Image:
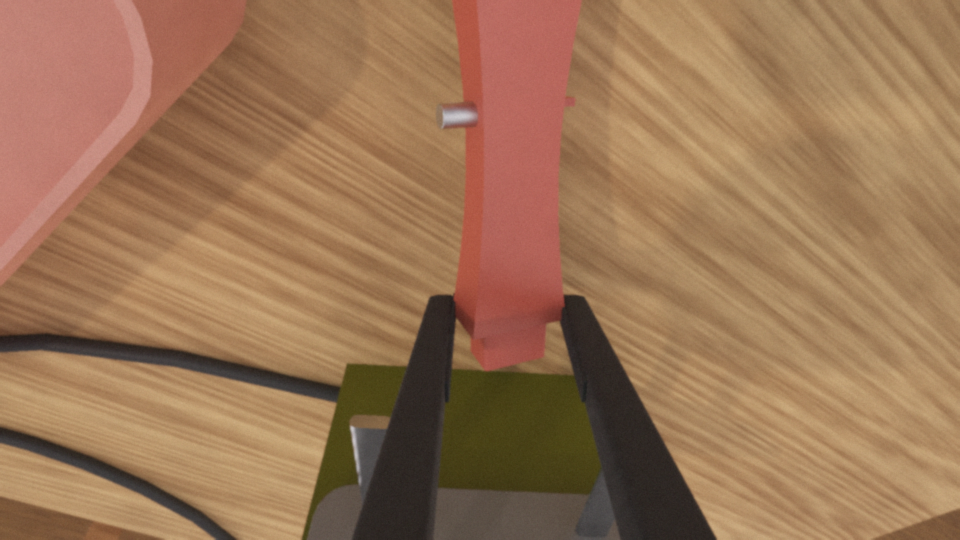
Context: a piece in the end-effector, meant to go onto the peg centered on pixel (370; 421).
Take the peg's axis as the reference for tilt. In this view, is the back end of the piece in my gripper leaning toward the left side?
Yes
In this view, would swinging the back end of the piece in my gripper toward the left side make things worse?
Yes
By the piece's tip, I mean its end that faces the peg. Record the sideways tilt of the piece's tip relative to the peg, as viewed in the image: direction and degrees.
Right, 4°
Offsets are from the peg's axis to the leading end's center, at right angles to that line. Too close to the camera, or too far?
Too far.
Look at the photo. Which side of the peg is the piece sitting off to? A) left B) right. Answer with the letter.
B
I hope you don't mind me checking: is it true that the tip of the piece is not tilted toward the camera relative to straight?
No
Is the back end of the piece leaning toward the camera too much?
No
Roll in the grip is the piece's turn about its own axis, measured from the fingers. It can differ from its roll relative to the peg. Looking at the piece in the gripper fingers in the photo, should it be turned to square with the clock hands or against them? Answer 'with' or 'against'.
with
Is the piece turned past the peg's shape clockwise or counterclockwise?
counterclockwise
